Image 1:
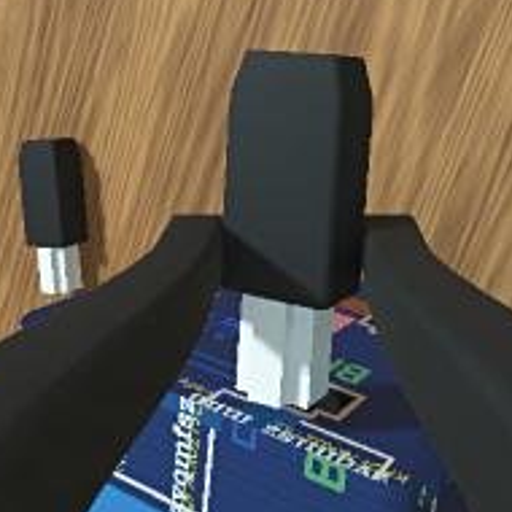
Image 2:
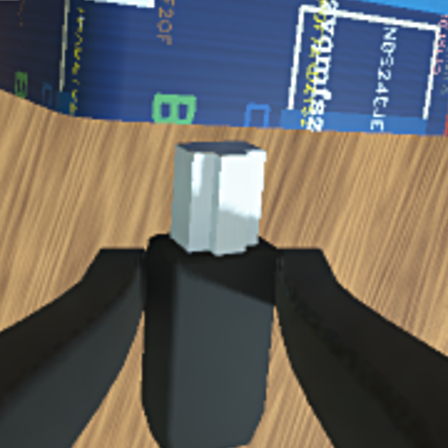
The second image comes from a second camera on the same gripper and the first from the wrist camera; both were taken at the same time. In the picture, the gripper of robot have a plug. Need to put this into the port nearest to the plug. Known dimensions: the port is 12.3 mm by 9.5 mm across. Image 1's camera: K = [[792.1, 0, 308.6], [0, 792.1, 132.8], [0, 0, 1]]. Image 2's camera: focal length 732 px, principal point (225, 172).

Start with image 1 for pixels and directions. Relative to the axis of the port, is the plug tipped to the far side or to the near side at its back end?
far side

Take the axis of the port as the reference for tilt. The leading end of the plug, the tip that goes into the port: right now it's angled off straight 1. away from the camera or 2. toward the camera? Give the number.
2

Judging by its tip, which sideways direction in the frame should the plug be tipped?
Left

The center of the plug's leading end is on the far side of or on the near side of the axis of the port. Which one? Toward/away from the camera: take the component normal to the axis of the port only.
near side

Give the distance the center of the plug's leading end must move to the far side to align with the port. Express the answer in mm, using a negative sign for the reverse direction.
7.7

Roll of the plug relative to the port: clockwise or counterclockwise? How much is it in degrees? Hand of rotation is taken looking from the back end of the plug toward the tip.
3 deg counterclockwise

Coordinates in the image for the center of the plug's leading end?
(282, 392)

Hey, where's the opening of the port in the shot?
(312, 393)

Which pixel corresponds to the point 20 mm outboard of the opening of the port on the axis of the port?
(326, 271)

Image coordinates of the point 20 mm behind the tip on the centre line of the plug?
(291, 257)

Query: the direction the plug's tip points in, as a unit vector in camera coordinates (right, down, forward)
[-0.07, 0.99, 0.08]

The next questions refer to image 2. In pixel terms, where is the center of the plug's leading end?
(220, 146)

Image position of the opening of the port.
(192, 114)

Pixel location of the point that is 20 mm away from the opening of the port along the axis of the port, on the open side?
(180, 237)

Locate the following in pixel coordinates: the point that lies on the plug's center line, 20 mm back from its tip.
(211, 272)

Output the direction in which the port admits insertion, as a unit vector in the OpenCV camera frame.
[0.10, -0.98, -0.16]

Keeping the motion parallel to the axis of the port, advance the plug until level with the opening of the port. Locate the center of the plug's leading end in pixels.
(222, 121)

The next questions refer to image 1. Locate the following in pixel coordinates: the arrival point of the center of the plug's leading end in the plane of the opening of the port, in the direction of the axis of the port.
(279, 415)
